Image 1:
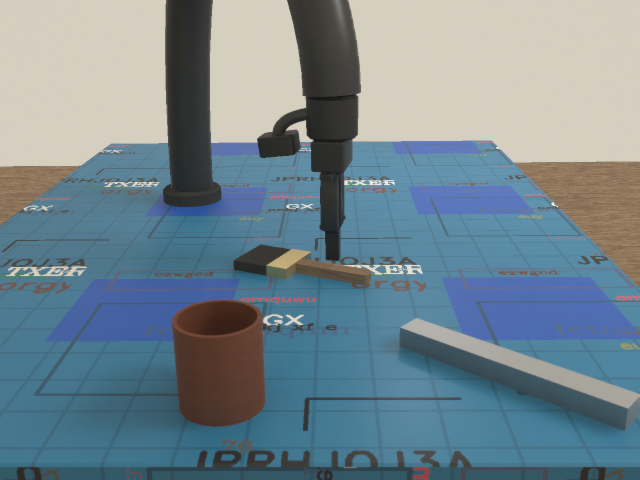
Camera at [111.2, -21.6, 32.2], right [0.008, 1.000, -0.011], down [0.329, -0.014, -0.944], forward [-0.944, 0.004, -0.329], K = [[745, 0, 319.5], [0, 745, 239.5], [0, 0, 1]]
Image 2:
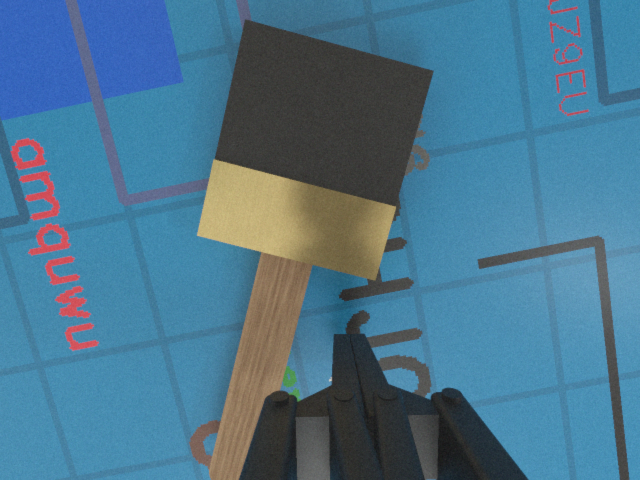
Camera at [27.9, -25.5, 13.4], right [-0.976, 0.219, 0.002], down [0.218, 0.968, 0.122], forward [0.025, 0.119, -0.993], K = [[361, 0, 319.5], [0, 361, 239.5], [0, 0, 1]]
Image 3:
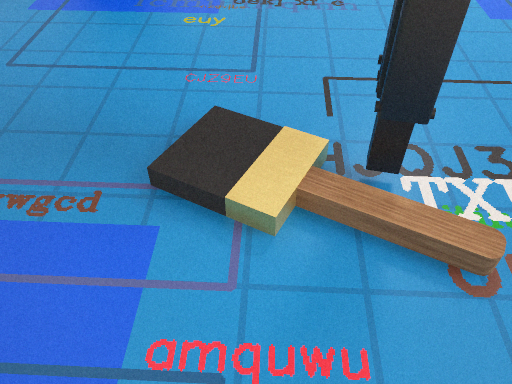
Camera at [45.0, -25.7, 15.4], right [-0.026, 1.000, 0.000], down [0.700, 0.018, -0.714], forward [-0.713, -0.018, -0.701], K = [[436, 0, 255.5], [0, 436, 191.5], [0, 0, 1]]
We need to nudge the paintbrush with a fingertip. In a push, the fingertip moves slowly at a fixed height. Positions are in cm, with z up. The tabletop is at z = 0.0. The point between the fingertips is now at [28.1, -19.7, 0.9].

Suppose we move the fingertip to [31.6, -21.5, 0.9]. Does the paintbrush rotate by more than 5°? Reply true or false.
true
